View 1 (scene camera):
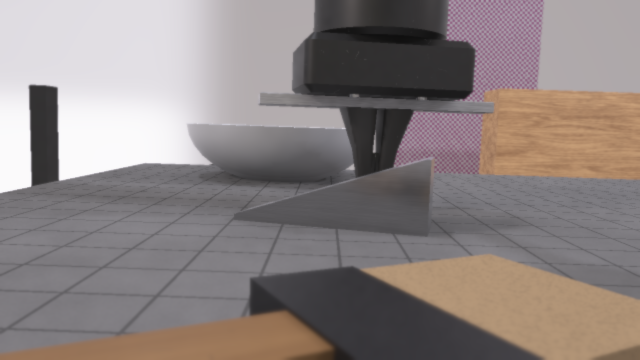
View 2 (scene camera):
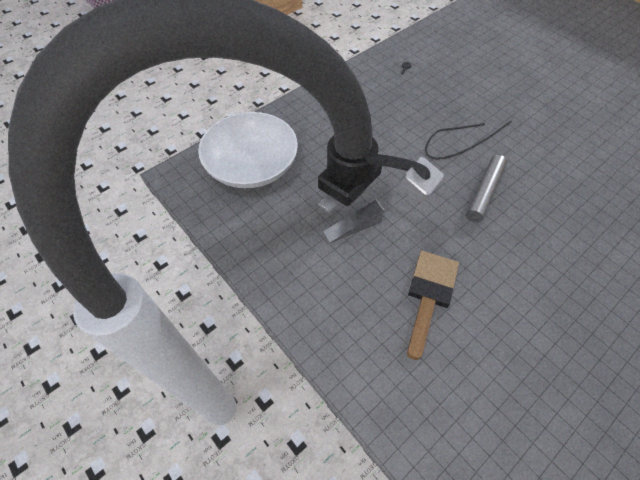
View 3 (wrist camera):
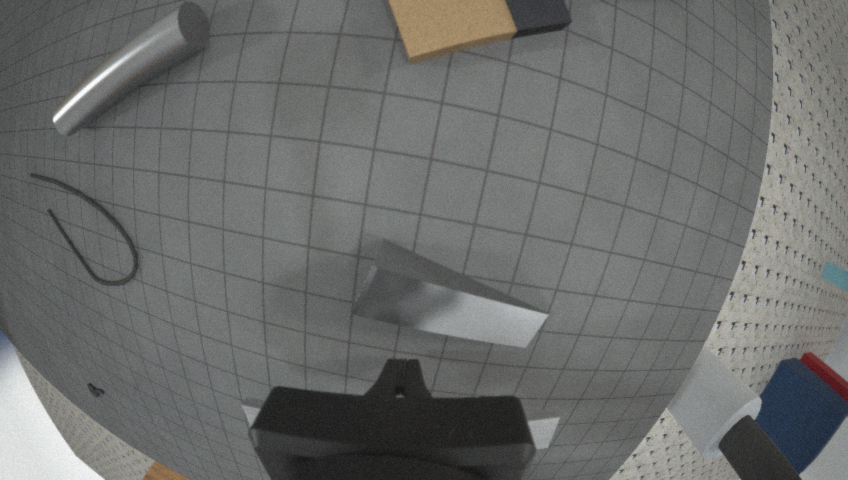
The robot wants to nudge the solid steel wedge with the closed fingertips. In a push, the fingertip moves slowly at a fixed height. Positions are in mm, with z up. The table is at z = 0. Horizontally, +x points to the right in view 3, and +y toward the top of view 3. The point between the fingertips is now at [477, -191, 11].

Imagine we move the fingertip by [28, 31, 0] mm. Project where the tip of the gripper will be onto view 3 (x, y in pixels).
[462, 309]

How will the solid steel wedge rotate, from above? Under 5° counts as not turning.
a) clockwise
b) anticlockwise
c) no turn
b

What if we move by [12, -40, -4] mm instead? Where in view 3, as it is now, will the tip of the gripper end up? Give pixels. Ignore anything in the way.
[426, 410]

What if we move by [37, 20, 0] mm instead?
[480, 328]
